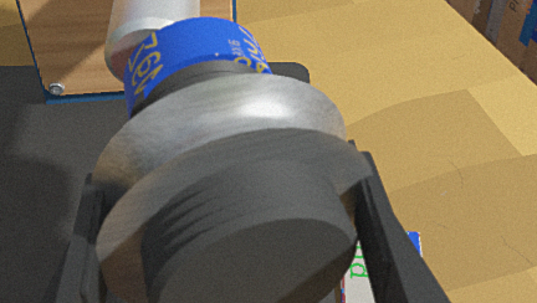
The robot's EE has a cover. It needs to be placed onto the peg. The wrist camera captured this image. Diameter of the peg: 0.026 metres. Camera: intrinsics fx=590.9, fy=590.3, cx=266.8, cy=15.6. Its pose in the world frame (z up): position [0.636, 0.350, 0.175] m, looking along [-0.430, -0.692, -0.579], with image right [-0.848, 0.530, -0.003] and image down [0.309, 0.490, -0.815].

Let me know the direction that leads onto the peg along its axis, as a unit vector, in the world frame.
[-0.44, -0.90, 0.00]
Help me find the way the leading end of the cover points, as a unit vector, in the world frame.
[-0.26, -0.97, 0.02]
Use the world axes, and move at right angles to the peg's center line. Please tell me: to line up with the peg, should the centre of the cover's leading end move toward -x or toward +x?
+x
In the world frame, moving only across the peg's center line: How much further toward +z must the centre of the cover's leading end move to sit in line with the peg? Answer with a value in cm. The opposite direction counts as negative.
0.1
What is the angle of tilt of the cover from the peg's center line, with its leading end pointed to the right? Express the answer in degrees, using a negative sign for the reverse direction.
-11
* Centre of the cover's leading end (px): [194, 73]
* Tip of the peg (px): [152, 60]
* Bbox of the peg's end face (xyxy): [110, 28, 192, 90]
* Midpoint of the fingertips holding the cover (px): [231, 171]
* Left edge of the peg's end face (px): [110, 59]
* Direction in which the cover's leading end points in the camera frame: [-0.29, -0.57, 0.77]
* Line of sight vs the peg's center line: 40°
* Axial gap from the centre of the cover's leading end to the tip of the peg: 0.5 cm
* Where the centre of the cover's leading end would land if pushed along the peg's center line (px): [194, 62]
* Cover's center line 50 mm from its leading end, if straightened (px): [195, 238]
